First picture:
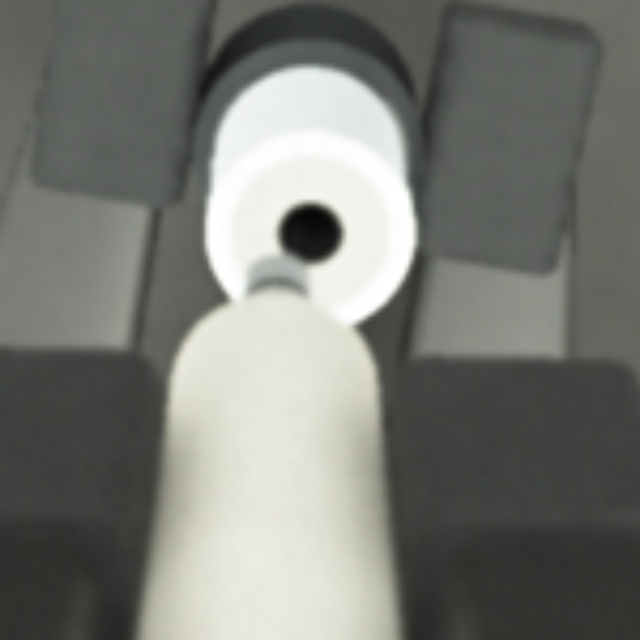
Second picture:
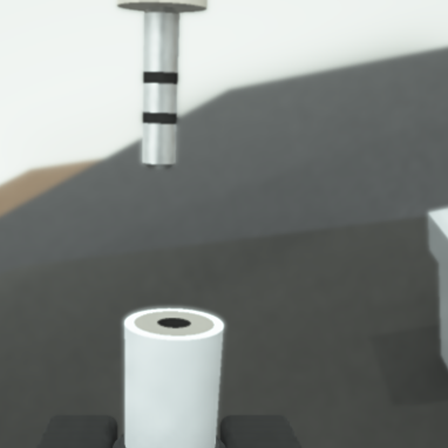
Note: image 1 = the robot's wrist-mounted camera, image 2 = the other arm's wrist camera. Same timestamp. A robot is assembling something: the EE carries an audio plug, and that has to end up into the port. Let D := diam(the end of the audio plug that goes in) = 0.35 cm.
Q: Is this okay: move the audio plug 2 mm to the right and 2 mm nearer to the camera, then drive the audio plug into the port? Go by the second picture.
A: Yes. It's already straight, so go ahead.
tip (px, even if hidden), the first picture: (276, 284)
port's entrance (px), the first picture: (310, 233)
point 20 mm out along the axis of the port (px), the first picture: (313, 362)
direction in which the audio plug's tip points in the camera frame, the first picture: [0.00, -0.37, 0.93]
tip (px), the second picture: (158, 168)
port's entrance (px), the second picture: (174, 323)
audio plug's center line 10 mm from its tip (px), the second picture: (160, 56)
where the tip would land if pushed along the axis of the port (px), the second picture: (155, 317)
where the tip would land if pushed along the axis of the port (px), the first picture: (278, 190)
